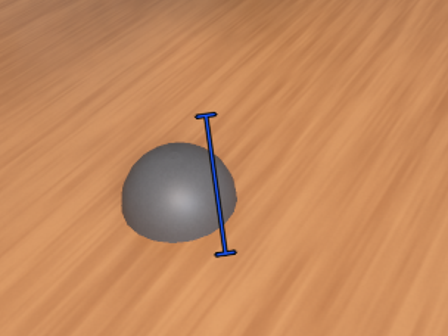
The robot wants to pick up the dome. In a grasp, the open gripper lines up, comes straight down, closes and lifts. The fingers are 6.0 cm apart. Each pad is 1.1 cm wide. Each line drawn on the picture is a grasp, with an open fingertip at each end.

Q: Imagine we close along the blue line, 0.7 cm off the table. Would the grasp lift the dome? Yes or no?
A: No
